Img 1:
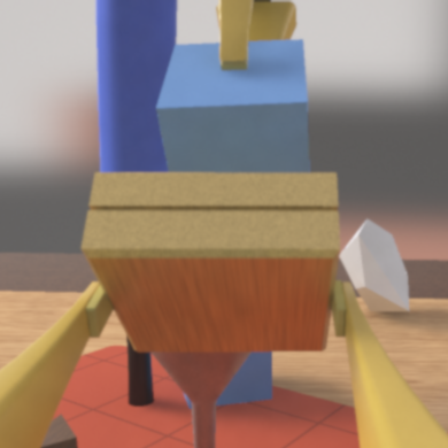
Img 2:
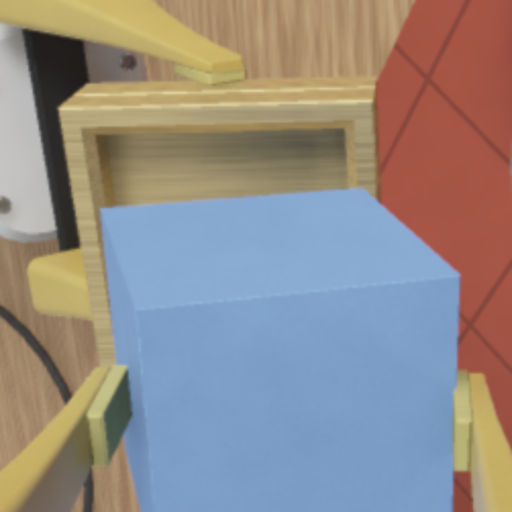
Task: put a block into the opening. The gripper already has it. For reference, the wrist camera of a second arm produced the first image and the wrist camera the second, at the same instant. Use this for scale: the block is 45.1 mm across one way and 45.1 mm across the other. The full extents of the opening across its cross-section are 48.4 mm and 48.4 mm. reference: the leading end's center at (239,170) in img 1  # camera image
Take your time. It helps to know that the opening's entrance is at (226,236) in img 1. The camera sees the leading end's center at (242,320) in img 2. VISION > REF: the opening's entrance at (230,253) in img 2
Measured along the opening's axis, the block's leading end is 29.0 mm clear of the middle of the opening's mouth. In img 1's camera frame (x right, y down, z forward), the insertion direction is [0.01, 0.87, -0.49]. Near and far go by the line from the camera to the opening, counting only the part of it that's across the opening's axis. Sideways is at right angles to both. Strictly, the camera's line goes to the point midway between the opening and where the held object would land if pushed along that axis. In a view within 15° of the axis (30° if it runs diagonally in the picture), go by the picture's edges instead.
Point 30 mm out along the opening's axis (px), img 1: (230,155)
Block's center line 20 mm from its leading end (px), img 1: (241,138)
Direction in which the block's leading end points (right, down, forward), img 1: [0.02, 0.66, -0.75]
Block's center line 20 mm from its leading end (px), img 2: (266,363)
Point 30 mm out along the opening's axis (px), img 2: (206,311)
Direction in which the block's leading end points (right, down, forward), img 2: [-0.33, -0.40, 0.86]
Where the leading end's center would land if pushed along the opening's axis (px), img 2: (261,263)
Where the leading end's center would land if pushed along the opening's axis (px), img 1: (235,247)
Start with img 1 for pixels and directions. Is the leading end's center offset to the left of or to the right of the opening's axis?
Right
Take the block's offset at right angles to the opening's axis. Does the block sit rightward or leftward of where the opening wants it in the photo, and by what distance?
Rightward, 2.9 mm
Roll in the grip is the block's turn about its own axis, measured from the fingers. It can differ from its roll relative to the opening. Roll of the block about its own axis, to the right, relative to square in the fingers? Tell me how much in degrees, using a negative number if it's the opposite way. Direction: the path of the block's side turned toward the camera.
0
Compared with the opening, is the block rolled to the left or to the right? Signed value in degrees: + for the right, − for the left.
-3
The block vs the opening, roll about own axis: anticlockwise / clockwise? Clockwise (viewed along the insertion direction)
Clockwise
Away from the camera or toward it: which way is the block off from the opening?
away
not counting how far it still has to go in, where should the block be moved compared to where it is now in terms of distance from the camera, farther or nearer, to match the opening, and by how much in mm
nearer, 5.7 mm
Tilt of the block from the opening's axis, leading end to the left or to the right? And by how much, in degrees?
1 deg left
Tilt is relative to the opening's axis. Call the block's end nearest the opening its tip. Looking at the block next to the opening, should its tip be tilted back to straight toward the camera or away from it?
Its tip should be tilted back away from the camera.
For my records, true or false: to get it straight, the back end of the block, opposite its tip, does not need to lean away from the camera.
True
